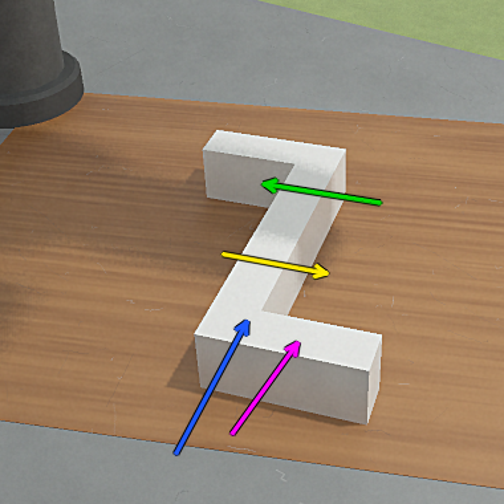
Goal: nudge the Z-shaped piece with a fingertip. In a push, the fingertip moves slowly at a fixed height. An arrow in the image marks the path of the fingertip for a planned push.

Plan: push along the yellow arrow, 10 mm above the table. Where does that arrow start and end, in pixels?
From (223, 254) to (326, 273)

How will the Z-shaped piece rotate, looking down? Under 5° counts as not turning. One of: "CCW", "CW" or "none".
none
